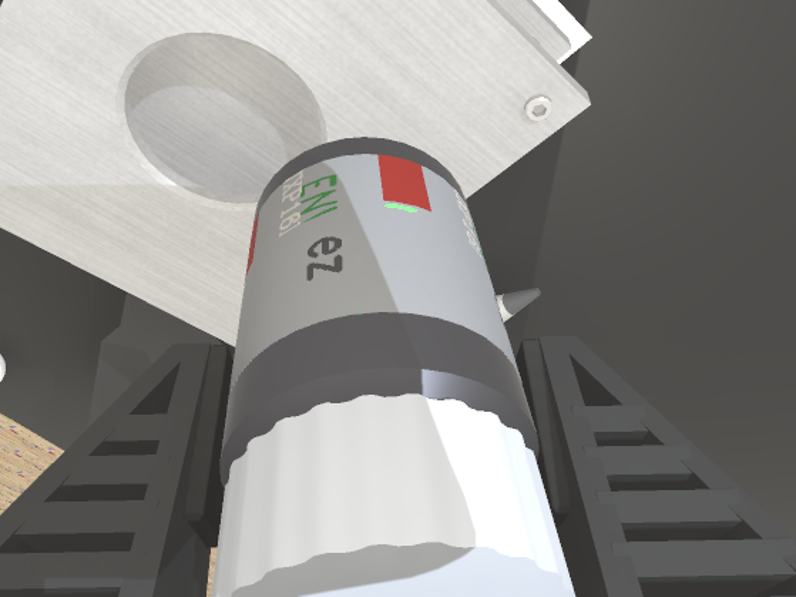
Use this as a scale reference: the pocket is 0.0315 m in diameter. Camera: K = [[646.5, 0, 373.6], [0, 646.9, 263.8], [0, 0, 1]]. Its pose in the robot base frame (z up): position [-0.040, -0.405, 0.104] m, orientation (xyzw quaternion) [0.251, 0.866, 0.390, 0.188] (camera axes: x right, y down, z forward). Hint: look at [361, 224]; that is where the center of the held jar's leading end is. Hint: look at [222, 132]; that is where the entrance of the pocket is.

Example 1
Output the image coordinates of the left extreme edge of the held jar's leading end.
[271, 207]
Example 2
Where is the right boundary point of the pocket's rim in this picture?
[318, 156]
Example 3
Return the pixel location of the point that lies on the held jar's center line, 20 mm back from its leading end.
[369, 324]
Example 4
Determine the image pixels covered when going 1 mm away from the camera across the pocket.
5.1
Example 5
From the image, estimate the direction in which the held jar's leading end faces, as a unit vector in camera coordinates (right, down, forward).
[-0.06, -0.64, 0.77]
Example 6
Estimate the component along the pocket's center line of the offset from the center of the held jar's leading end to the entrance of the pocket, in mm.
18
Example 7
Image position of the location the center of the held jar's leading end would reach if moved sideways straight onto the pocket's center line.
[194, 207]
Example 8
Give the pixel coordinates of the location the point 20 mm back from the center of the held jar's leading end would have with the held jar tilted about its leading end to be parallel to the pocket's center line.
[350, 336]
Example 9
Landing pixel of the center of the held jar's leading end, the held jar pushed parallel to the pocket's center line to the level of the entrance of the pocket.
[369, 148]
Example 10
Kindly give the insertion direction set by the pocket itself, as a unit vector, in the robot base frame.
[0.12, 0.03, -0.99]
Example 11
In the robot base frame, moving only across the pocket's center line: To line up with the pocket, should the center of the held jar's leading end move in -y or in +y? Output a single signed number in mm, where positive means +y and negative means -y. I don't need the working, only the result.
-15
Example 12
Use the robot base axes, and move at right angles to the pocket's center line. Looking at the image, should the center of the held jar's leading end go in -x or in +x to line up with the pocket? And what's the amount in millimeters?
18 mm +x
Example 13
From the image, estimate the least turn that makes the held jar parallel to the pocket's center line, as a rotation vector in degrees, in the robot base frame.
[-1, 9, 0]
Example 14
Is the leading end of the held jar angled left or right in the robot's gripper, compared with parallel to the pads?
left
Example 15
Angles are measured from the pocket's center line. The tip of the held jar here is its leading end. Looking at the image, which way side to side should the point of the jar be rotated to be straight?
Right
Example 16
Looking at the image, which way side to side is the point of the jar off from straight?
Left
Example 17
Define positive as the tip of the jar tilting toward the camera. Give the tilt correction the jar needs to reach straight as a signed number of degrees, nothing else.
8
